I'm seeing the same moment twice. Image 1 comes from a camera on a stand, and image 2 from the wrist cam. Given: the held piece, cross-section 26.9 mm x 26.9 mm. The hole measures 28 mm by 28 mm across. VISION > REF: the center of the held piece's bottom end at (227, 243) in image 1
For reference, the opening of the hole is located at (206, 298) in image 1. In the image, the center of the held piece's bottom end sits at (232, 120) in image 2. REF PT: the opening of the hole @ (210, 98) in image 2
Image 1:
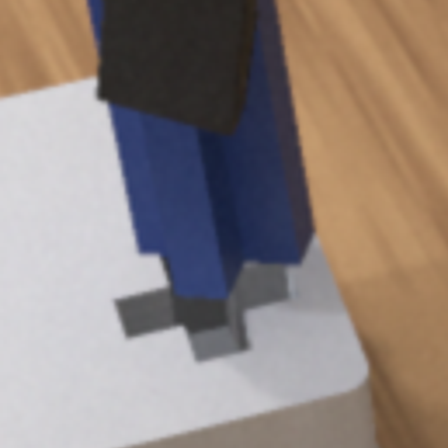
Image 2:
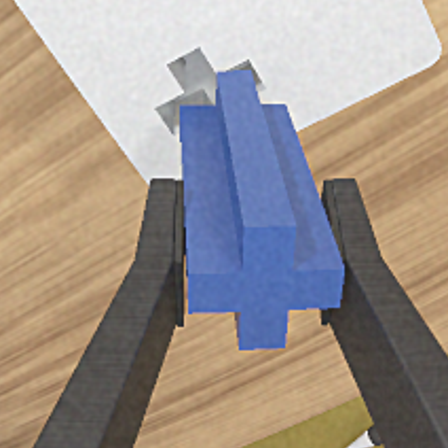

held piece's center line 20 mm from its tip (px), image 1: (208, 143)
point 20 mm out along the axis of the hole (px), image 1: (193, 204)
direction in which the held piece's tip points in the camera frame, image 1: [0.06, 0.82, 0.57]
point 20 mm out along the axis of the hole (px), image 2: (211, 137)
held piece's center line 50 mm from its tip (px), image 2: (254, 229)
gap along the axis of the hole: 7.2 mm
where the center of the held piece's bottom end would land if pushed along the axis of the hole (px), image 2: (231, 107)
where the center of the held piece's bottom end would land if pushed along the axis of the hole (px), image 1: (231, 276)
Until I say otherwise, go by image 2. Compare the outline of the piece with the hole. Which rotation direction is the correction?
Counterclockwise
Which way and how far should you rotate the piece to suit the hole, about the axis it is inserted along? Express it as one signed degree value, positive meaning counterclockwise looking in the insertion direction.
+30.1°
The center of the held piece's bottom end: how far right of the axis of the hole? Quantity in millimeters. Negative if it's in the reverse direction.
5.4
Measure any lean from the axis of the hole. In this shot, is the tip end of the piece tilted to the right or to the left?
It's tilted to the left.
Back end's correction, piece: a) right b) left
b
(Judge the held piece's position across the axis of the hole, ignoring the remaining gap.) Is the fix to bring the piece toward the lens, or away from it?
Toward the lens, 2.8 mm.
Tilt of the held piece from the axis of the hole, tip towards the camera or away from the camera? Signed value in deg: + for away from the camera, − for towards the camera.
3.5
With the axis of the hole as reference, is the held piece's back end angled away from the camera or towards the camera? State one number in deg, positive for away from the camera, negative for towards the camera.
-3.5
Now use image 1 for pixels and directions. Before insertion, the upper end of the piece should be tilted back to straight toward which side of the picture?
Right
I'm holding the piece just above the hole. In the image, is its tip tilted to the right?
Yes
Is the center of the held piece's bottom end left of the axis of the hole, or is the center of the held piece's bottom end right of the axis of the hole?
right
